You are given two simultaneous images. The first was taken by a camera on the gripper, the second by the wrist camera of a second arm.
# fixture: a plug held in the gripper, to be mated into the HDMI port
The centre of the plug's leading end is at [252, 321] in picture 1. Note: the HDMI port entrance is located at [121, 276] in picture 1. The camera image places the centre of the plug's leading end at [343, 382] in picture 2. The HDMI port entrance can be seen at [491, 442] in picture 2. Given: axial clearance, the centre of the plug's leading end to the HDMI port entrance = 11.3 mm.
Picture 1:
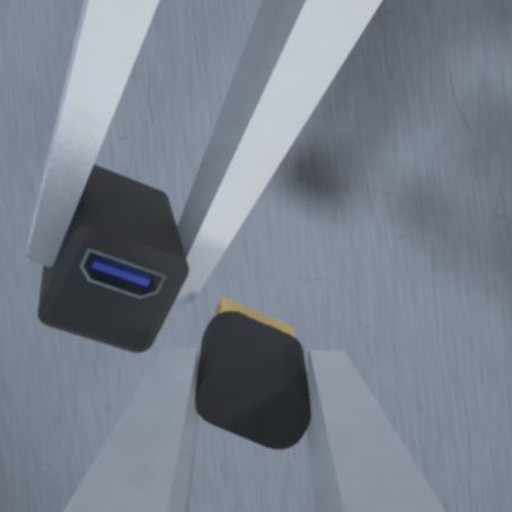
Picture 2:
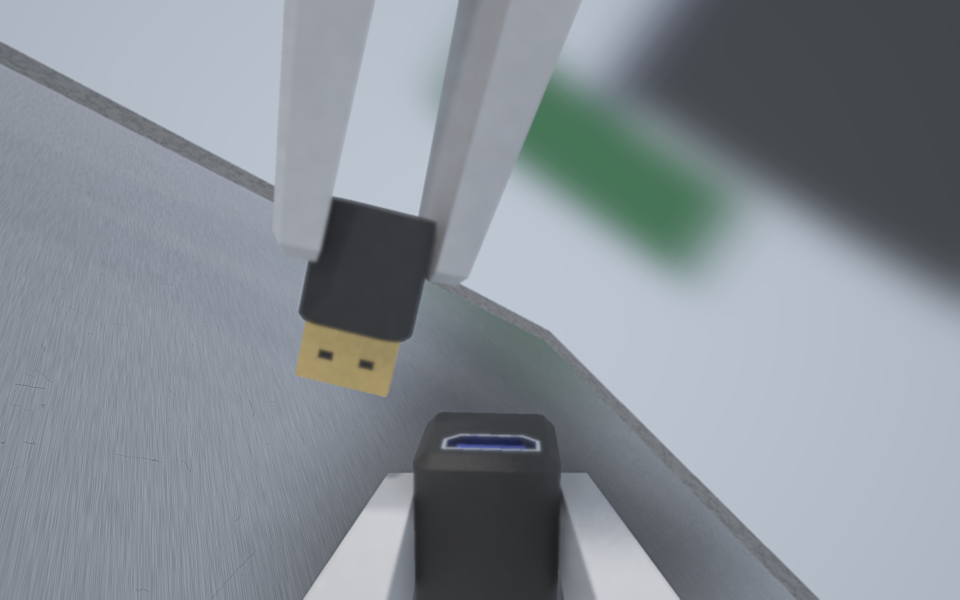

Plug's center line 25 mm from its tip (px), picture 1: [253, 401]
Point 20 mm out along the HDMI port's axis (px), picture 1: [127, 335]
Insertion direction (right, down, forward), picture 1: [-0.20, -0.32, 0.93]
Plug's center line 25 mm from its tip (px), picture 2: [378, 222]
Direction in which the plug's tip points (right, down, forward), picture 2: [-0.24, 0.96, 0.16]
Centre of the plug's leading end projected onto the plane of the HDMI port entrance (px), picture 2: [346, 452]
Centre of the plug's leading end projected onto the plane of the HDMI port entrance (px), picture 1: [239, 290]
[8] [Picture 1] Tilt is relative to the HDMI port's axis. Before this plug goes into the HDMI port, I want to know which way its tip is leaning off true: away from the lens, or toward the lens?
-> Away from the lens
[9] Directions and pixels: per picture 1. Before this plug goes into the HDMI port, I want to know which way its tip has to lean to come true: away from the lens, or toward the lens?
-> Toward the lens
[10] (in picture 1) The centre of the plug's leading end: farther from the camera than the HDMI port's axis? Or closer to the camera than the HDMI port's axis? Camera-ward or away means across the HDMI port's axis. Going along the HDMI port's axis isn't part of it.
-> Farther
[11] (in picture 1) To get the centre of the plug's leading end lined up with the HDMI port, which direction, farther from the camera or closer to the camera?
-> Closer
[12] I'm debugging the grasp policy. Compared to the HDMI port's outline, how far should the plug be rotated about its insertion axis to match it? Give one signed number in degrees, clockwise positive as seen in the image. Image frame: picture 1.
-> 2°
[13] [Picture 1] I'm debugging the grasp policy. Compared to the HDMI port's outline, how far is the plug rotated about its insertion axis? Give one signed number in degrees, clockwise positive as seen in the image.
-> -2°
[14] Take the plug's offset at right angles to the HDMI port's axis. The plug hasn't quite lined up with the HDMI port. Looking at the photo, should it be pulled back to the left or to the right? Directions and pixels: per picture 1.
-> It should be pulled back to the left.
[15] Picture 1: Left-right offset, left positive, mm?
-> -20.8 mm
